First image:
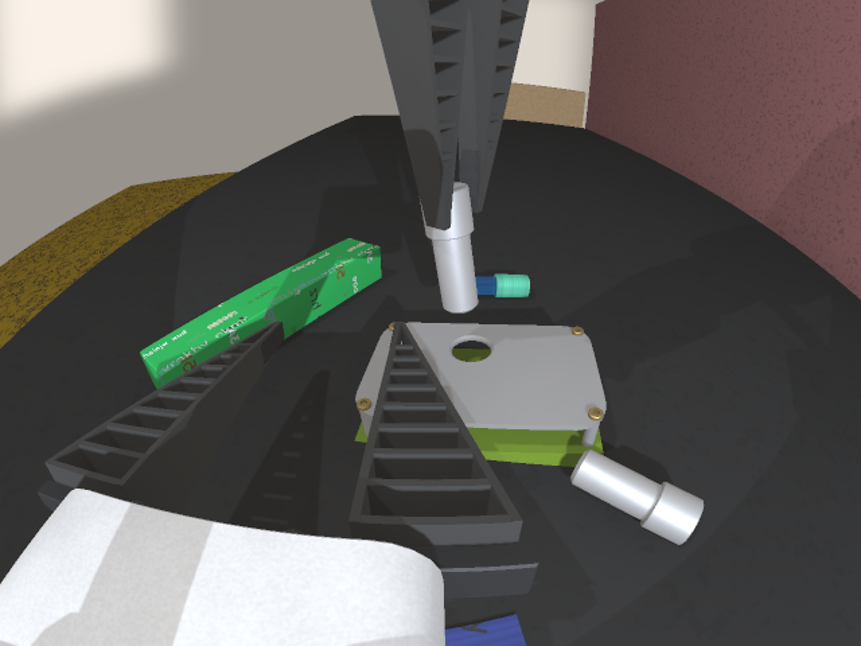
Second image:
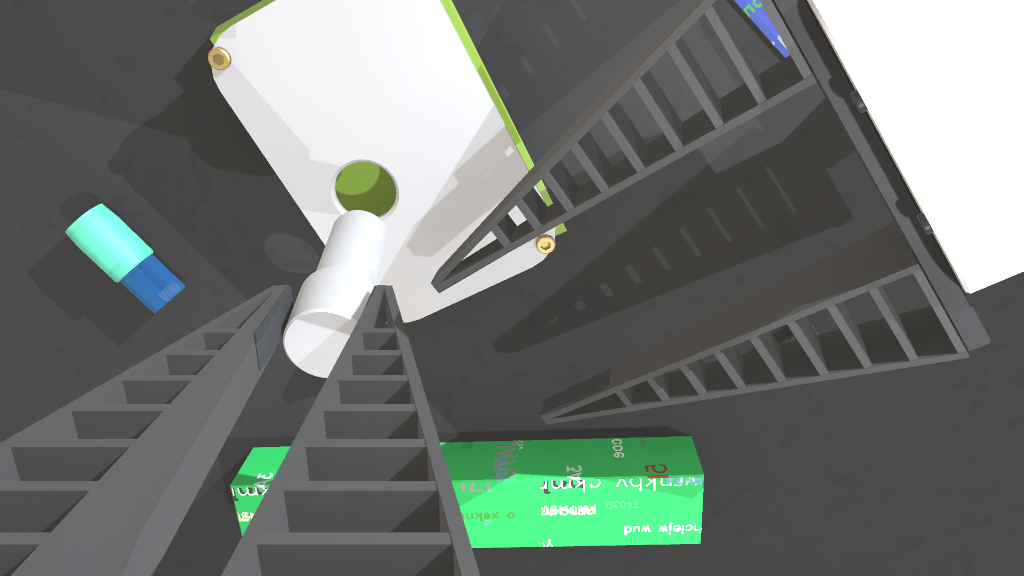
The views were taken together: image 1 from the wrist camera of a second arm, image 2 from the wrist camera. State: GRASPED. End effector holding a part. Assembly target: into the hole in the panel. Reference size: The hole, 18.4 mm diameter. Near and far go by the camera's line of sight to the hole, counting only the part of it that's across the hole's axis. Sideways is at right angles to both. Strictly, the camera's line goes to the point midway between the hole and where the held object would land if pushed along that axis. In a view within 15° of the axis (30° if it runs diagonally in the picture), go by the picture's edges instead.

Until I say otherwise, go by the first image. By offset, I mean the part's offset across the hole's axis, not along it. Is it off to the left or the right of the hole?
left

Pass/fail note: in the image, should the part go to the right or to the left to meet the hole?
To the right

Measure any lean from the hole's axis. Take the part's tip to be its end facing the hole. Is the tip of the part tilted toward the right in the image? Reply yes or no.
yes

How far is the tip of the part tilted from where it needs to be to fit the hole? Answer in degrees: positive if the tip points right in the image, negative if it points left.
+5°

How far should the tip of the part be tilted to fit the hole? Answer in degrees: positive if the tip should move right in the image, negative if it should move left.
-5°

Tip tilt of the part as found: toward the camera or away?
As found, the tip is tilted 2° toward the camera.

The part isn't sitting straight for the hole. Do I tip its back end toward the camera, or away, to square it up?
Toward

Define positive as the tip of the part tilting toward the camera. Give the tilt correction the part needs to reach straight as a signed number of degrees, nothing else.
-2
